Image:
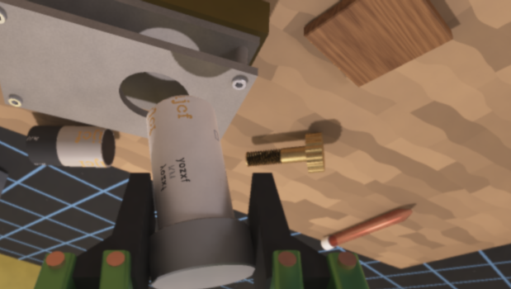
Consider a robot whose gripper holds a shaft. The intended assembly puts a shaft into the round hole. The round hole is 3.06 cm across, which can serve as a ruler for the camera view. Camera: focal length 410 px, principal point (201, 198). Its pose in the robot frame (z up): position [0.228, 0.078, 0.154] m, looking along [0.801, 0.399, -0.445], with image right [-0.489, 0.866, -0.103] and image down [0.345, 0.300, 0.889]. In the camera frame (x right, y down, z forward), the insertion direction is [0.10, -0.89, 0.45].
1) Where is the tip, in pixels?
(180, 113)
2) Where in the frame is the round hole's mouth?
(154, 97)
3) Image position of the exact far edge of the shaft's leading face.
(176, 129)
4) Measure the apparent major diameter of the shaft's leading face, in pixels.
58 px
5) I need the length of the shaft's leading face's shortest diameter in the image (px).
33 px
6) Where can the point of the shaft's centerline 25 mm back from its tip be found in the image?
(189, 173)
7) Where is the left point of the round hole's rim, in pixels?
(119, 90)
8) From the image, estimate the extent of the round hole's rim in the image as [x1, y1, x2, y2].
[119, 71, 190, 120]
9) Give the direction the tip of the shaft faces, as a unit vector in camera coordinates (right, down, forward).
[-0.14, -0.91, 0.38]
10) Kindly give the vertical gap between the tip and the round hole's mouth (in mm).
20 mm
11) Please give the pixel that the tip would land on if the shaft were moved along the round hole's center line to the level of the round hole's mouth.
(186, 73)
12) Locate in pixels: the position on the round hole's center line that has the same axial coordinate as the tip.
(147, 135)
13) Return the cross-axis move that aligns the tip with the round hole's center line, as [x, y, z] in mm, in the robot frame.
[21.1, -4.4, 0.0]
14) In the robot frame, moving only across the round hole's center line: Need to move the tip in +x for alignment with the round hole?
yes
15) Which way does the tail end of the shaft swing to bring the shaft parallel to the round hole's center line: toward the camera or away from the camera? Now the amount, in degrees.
toward, 1°
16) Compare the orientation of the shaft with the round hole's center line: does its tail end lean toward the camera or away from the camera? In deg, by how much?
away, 1°
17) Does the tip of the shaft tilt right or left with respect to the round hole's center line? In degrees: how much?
left, 15°
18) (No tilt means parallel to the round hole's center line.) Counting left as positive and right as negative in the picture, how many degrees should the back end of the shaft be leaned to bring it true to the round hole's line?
15°
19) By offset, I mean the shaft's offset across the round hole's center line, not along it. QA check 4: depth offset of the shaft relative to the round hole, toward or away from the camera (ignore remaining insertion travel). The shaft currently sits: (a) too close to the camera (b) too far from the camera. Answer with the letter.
a
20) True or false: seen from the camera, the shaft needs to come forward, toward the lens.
False
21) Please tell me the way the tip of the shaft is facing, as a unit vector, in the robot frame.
[0.06, -0.24, -0.97]
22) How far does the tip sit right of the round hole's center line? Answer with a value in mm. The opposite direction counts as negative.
+11
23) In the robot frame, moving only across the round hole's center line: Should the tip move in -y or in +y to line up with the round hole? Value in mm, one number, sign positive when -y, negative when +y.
+4
